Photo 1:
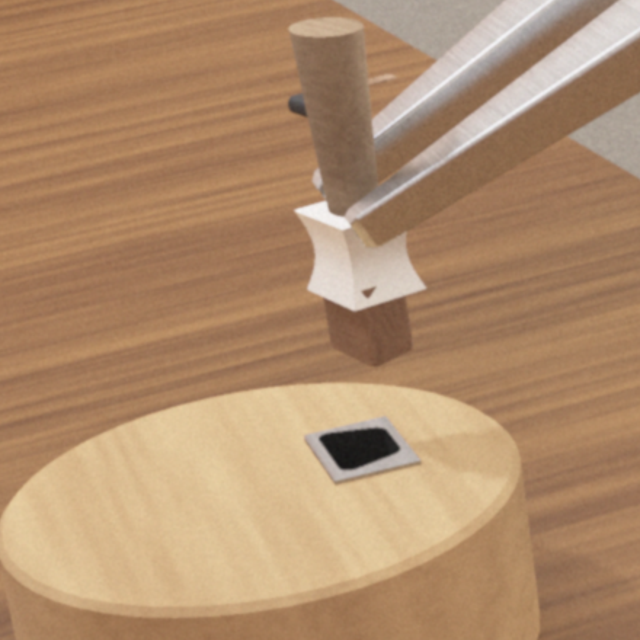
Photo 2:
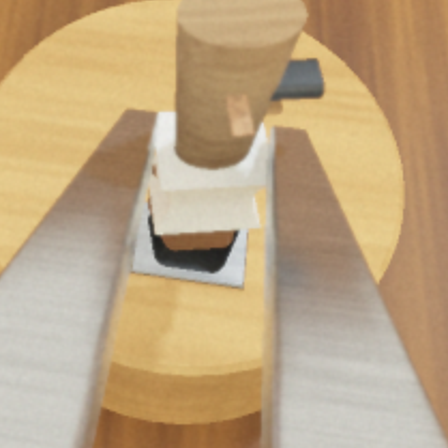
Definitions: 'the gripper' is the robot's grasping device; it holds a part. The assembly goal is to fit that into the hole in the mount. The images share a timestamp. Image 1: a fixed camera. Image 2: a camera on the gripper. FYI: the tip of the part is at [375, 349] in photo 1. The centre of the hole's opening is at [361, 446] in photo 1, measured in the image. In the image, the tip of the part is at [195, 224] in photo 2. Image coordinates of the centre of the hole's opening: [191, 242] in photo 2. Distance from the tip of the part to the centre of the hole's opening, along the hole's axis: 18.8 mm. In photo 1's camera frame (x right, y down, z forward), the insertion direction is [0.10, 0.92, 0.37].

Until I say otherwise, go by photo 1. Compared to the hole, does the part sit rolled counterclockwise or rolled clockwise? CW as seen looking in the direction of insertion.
counterclockwise
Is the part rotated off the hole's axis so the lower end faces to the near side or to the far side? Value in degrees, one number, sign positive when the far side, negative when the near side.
-2
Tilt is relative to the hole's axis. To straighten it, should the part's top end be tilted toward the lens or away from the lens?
Toward the lens, 2 degrees.
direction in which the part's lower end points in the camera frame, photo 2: [-0.03, 0.56, 0.83]
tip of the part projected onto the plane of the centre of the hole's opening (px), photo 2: [189, 265]
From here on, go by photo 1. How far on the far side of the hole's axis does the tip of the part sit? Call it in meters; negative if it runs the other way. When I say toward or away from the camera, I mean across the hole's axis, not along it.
0.0013
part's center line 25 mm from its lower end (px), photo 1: [356, 225]
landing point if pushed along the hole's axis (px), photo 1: [388, 439]
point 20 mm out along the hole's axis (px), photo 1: [346, 350]
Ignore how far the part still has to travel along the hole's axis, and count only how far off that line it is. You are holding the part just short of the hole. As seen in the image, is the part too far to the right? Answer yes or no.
Yes
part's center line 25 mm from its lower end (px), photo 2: [210, 157]
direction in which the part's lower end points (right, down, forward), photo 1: [0.11, 0.93, 0.34]
